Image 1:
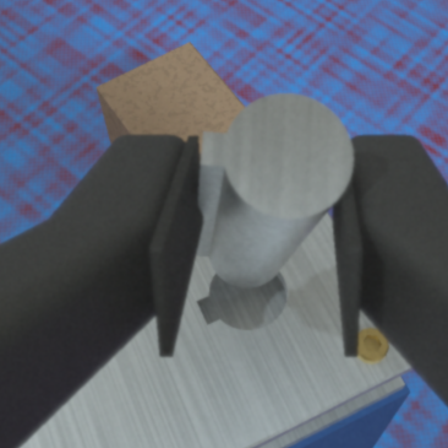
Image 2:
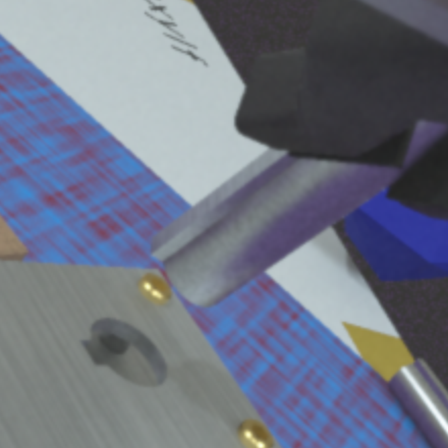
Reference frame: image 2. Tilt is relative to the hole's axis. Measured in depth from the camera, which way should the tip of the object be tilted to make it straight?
Toward the camera
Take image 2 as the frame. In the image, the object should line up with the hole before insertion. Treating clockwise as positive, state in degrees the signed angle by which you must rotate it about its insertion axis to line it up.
-27°
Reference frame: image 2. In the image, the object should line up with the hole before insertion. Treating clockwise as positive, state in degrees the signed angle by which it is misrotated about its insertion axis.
+27°
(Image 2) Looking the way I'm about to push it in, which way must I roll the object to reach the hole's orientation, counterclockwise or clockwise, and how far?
Counterclockwise, 27°.
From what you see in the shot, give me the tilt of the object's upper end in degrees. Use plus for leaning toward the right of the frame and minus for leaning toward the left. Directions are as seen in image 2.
12°
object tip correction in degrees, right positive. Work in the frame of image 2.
12
